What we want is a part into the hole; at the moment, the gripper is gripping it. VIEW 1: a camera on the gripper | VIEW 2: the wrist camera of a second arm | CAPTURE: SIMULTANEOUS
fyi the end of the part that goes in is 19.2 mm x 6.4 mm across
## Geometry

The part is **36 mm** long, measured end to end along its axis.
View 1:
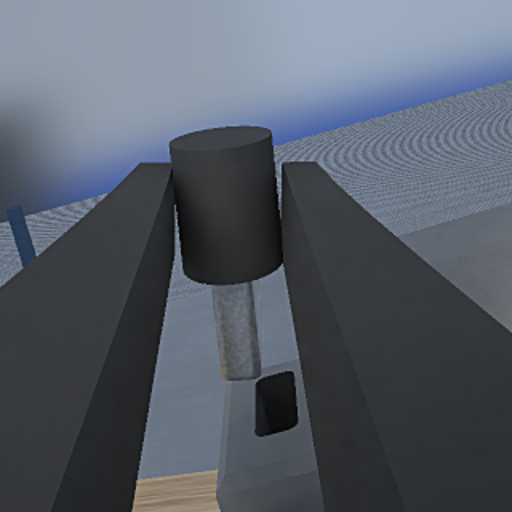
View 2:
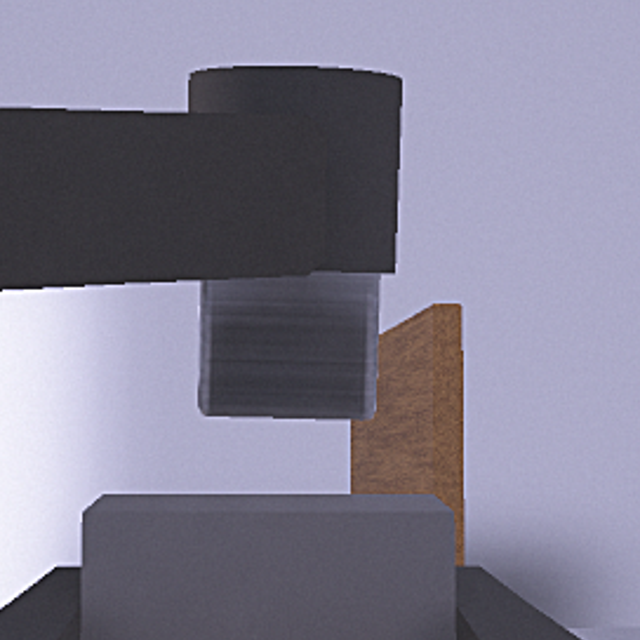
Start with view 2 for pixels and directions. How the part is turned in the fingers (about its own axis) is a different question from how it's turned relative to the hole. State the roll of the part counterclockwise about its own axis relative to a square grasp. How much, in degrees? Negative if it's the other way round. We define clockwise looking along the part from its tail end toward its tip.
-3.3
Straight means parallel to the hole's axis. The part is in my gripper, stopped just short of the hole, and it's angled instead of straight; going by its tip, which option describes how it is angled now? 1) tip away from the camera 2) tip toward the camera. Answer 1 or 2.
1
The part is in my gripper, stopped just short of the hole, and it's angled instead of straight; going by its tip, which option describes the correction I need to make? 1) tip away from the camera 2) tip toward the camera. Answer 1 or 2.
2
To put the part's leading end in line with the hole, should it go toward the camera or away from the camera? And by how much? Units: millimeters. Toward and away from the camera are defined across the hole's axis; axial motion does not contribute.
Toward, 2.7 mm
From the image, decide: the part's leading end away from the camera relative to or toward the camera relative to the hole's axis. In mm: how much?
Away, 2.7 mm
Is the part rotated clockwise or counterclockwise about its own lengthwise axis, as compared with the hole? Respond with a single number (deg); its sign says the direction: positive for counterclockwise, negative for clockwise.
-0.7
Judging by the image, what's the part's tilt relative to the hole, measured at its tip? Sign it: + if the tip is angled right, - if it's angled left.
-1.6°
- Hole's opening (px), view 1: [275, 401]
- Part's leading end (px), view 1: [243, 355]
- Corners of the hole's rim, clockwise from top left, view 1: [255, 379], [294, 368], [298, 427], [254, 439]
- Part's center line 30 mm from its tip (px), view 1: [224, 173]
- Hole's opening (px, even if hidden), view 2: [287, 497]
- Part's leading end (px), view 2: [286, 415]
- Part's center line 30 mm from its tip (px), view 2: [294, 134]
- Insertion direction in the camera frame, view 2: [0.00, 1.00, -0.07]
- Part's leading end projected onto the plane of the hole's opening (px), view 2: [286, 497]
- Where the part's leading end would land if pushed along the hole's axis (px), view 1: [259, 406]
